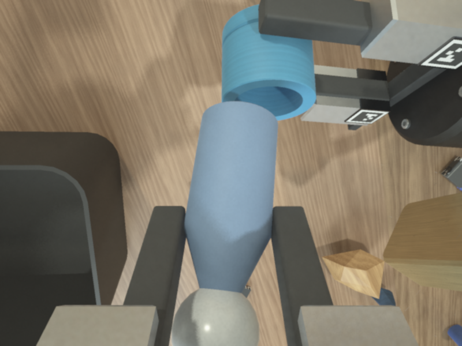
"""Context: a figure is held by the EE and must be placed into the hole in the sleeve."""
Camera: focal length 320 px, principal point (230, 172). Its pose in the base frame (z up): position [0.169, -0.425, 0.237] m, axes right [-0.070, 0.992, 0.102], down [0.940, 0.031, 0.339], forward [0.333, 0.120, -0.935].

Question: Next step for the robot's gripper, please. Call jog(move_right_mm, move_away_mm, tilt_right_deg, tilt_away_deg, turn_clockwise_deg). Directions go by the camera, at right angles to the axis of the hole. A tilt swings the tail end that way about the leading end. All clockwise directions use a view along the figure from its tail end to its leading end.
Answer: jog(10.9, 13.0, 5, 9, 0)
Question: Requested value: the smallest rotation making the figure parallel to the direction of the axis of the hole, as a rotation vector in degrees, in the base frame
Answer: [-4, 8, 6]
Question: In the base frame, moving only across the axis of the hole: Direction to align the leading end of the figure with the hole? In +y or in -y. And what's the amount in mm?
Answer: +y, 13.3 mm
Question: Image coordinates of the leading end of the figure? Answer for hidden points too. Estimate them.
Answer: (239, 122)
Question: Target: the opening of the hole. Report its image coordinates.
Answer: (268, 103)
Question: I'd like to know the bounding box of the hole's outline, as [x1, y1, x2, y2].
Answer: [234, 86, 302, 117]
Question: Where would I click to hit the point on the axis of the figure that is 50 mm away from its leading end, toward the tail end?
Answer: (223, 265)
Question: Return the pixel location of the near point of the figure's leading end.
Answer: (238, 101)
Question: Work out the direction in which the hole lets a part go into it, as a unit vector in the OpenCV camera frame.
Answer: [0.00, -0.97, 0.24]
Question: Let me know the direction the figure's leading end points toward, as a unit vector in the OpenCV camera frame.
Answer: [0.11, -0.92, 0.38]
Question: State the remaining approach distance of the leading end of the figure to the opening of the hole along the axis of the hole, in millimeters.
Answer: 13.5 mm
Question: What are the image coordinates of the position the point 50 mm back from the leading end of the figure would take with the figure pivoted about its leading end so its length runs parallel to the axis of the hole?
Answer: (240, 267)
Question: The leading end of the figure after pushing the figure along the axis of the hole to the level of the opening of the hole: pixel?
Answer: (239, 88)
